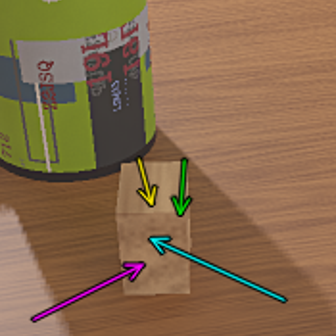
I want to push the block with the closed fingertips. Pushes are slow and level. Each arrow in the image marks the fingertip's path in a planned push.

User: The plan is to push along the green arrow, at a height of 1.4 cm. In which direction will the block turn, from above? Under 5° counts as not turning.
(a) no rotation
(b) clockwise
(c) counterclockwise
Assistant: b
